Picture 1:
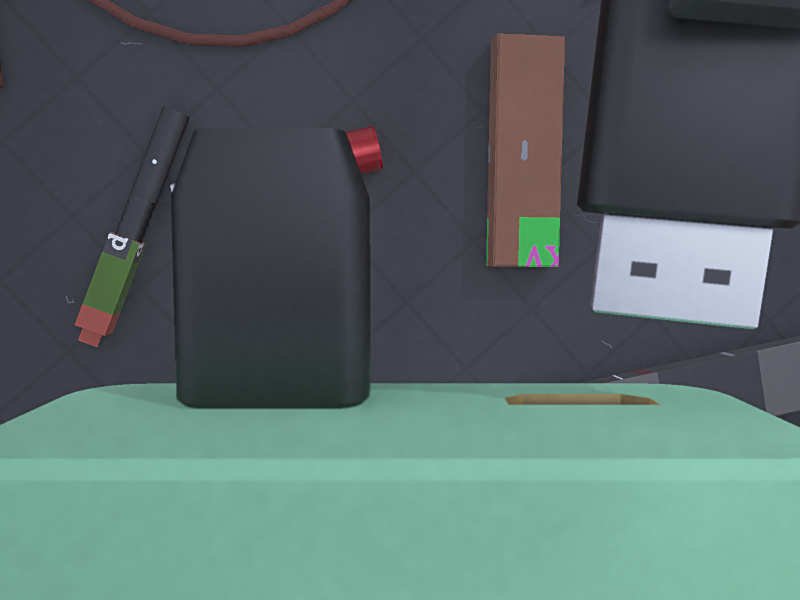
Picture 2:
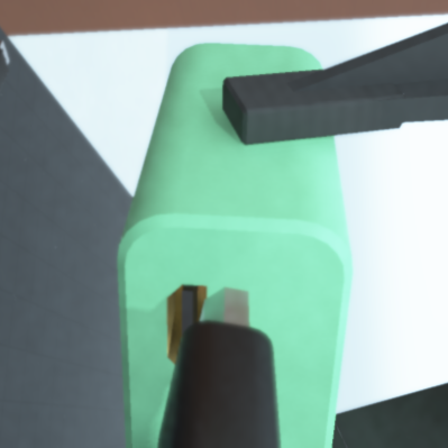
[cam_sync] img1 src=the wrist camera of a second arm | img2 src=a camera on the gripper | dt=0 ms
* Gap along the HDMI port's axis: 8.6 mm
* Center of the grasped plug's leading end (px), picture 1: (668, 317)
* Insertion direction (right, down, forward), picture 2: [0.06, -0.45, 0.89]
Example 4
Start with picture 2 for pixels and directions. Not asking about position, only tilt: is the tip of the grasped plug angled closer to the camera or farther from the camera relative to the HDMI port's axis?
Farther
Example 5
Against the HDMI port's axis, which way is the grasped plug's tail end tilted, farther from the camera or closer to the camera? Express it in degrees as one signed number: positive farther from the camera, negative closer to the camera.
-5
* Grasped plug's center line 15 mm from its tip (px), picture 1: (691, 152)
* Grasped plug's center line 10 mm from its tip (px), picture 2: (214, 399)
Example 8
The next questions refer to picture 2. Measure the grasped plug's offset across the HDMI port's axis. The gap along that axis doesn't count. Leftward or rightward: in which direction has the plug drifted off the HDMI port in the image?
Rightward
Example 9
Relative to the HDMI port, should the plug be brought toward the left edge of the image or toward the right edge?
It should be brought toward the left edge.
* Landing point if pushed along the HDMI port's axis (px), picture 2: (220, 288)
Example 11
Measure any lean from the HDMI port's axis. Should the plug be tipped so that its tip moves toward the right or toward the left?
Its tip should move toward the right.
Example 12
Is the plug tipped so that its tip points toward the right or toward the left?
Its tip points toward the left.
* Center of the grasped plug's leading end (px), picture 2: (216, 336)
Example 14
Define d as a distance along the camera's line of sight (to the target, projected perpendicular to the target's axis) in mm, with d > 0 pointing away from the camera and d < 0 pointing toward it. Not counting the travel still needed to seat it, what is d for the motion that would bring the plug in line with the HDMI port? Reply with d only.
7.3
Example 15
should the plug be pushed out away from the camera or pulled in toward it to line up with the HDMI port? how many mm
pushed out away from the camera, 7.3 mm
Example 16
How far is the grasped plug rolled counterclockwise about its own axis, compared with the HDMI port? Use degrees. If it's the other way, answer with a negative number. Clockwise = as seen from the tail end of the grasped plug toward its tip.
-10
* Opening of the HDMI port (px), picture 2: (186, 329)
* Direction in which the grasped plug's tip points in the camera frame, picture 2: [0.01, -0.37, 0.93]
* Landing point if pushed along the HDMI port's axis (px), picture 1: (665, 409)
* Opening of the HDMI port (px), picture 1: (578, 399)
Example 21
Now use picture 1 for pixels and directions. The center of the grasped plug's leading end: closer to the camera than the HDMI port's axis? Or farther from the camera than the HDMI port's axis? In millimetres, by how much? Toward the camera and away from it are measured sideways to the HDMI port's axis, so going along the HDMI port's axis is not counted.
1.8 mm closer
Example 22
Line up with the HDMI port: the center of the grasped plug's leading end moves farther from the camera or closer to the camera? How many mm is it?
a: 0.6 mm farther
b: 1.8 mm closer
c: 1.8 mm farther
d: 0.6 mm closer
c
